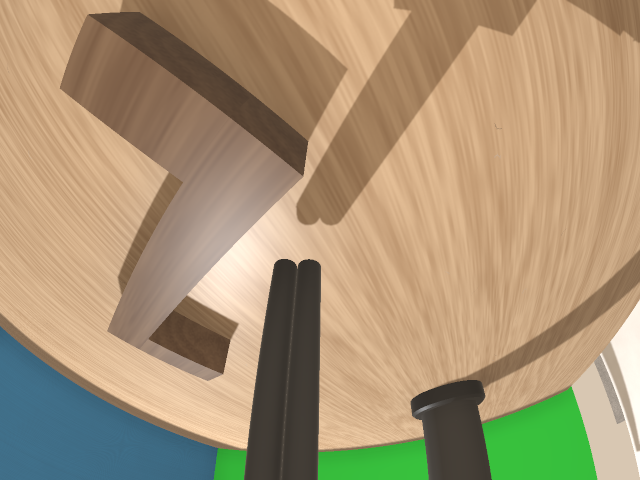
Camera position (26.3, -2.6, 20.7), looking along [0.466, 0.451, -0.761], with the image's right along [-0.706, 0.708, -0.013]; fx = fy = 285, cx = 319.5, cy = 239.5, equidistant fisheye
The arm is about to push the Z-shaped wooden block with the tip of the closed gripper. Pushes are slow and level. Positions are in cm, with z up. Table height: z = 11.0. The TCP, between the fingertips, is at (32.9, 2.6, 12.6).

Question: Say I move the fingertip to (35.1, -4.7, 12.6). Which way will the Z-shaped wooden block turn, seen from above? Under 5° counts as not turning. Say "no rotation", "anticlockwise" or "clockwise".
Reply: anticlockwise
